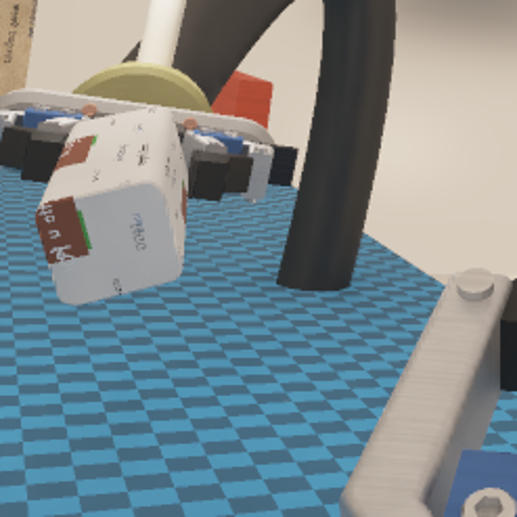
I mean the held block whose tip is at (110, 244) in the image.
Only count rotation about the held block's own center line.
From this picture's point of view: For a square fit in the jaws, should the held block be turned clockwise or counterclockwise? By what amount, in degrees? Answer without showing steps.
Clockwise, 23°
